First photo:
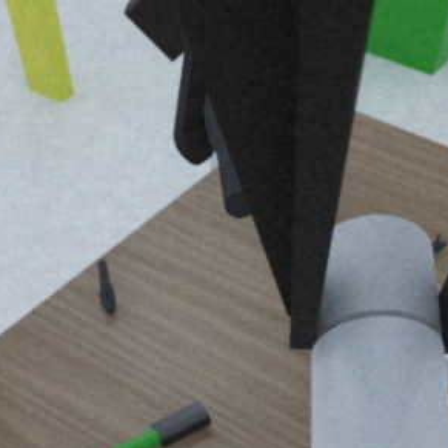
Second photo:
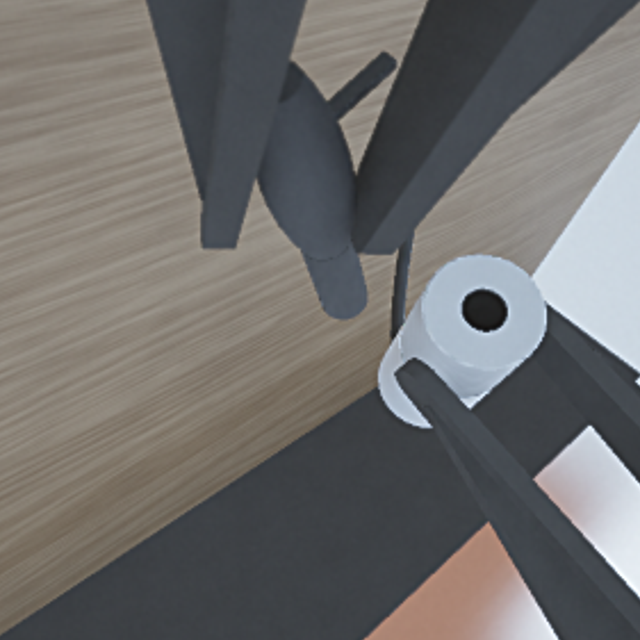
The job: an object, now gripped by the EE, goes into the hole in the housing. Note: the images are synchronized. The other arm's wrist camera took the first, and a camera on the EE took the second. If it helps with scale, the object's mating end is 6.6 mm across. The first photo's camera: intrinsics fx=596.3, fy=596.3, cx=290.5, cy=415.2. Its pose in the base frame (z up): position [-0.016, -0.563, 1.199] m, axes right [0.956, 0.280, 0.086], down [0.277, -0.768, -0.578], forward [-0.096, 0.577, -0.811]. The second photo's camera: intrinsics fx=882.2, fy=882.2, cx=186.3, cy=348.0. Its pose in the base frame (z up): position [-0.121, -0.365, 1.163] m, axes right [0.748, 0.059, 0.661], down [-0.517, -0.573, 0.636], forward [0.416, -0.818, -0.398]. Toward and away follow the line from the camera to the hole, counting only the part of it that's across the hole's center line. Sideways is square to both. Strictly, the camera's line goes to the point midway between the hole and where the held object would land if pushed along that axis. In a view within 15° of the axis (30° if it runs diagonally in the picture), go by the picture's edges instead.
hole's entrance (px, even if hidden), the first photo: (371, 257)
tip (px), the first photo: (240, 205)
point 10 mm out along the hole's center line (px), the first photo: (369, 213)
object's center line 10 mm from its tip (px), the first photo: (235, 177)
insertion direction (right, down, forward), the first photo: [-0.02, 0.90, -0.44]
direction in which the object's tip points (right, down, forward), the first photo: [0.15, 0.80, -0.58]
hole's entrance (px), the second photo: (484, 310)
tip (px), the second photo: (344, 298)
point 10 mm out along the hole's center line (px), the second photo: (502, 288)
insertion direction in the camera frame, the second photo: [0.04, 0.30, 0.95]
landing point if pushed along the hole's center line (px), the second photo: (326, 347)
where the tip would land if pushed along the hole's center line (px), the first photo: (233, 296)

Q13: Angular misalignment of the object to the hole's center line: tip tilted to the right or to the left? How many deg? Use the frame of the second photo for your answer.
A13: right, 12°

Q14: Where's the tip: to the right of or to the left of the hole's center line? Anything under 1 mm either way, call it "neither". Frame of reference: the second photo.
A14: left

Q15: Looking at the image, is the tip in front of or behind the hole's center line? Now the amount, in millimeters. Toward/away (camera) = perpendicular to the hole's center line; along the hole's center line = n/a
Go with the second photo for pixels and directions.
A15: in front, 19.7 mm

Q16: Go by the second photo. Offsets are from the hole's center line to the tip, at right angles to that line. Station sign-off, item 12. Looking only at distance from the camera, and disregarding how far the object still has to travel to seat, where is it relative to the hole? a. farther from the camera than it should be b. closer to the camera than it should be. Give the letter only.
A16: b

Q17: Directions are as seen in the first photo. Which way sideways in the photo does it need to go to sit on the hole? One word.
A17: right

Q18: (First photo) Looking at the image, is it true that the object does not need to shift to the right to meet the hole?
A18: No

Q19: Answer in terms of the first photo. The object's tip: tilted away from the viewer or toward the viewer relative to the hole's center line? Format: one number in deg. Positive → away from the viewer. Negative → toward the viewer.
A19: -10

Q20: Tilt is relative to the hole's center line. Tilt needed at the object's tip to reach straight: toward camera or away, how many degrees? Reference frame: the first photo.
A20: Away, 10°
